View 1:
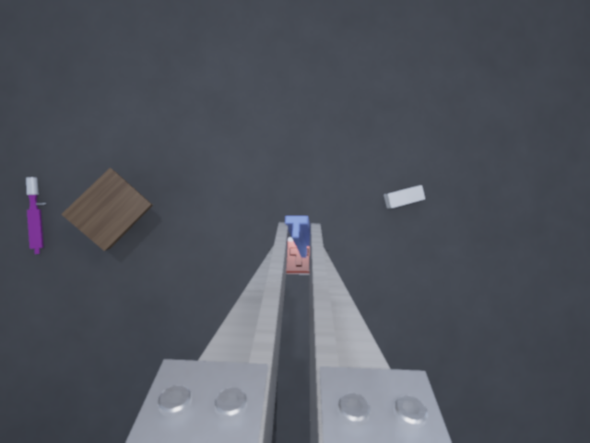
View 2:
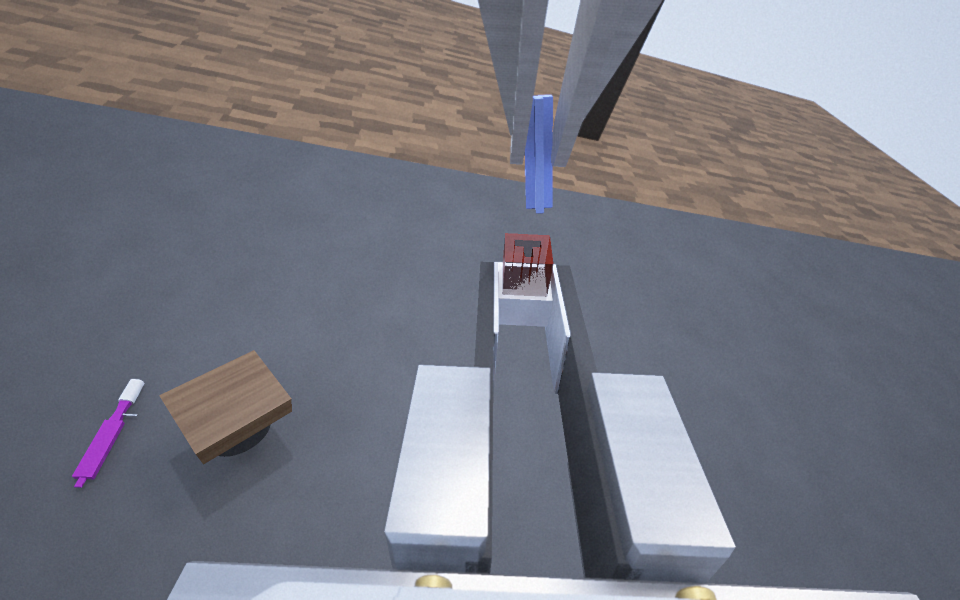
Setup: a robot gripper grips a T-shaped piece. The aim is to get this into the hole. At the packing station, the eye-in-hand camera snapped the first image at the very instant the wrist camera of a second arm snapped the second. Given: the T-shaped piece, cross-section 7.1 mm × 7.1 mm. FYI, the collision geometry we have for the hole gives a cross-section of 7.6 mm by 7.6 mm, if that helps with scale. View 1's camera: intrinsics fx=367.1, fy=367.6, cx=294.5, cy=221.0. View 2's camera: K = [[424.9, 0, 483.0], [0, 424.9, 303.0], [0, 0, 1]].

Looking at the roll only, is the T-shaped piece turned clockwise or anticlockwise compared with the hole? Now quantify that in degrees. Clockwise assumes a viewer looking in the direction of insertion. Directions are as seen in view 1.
Clockwise, 1°
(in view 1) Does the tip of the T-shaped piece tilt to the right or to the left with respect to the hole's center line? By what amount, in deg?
Right, 6°
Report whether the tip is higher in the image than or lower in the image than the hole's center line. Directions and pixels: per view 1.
Higher
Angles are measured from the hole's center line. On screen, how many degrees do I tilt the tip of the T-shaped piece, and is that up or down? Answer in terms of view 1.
16°, up
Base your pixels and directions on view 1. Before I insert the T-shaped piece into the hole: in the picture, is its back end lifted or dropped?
Lifted
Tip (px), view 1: (304, 248)
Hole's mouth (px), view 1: (298, 257)
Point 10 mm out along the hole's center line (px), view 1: (298, 258)
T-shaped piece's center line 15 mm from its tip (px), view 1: (300, 237)
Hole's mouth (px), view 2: (528, 248)
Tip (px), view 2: (539, 209)
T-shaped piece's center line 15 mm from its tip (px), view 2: (538, 152)
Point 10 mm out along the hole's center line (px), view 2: (532, 218)
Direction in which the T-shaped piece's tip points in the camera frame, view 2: [0.07, 0.87, 0.48]
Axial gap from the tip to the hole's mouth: 10 mm
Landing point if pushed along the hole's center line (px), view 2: (534, 240)
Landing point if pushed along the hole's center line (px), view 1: (304, 248)
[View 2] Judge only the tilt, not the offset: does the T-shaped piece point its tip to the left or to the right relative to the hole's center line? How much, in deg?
Right, 9°
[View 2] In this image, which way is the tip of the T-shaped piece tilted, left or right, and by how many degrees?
Right, 9 degrees
